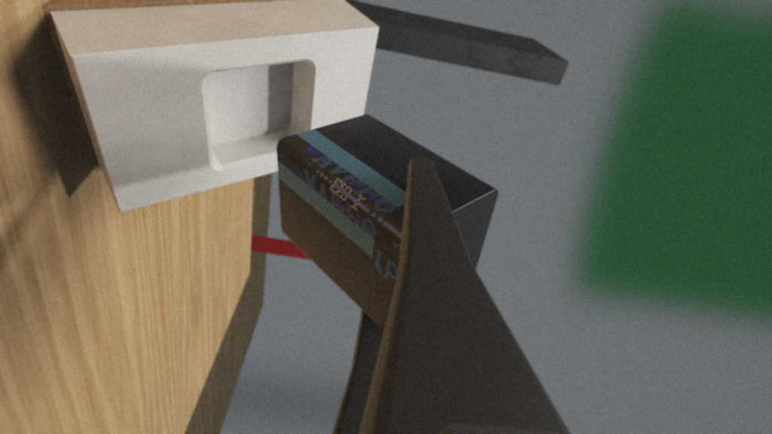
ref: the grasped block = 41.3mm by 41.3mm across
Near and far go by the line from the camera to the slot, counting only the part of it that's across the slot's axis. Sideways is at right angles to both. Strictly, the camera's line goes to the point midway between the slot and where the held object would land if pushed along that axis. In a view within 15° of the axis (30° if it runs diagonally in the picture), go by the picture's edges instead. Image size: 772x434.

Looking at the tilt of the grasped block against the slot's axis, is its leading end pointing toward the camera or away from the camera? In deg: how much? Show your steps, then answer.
Leading end at x=326, y=174
30 mm back along its center line: x=377, y=213
If it were straight, that would be at x=369, y=225
The difference has a component of 3.4 px toward the camera
At about 1.5 px/mm, that's 3.4 / 1.5 = 2.3 mm
Its rear end leans asin(2.3 / 30) = 4° that way, so its leading end points away from the camera
Answer: 4° away
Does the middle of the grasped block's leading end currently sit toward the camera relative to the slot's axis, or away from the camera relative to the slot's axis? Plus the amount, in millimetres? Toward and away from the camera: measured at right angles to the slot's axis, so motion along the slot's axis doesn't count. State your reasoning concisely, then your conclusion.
Leading end at x=326, y=174, slot at x=262, y=116
Gap along the axis ≈ 43.4 mm
Pushed straight in, it lands at x=276, y=114
Its miss has a component of 6.1 px away from the camera
Scale that way ≈ 1.87 px/mm
Offset = 6.1 / 1.87 = 3.3 mm
Answer: 3.3 mm away
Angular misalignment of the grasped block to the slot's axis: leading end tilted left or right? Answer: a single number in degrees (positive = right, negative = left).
-9
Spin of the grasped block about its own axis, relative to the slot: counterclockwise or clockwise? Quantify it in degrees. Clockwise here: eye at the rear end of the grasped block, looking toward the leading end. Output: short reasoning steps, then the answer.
Across its leading end, its midline runs from x=278, y=191 to x=367, y=159
Matched to the slot, that would run from x=278, y=191 to x=367, y=159
So it's rolled about 0°
Answer: 0°
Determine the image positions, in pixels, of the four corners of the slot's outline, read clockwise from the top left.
x=206, y=76, x=312, y=62, x=305, y=147, x=215, y=169
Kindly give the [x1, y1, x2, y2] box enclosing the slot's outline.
[206, 62, 312, 169]
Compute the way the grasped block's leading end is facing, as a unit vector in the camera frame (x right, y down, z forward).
[-0.66, -0.50, 0.55]
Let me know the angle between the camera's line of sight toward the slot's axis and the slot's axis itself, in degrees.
40
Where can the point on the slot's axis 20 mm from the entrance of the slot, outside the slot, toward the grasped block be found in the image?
x=284, y=143
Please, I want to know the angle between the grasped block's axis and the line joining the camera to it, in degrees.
47
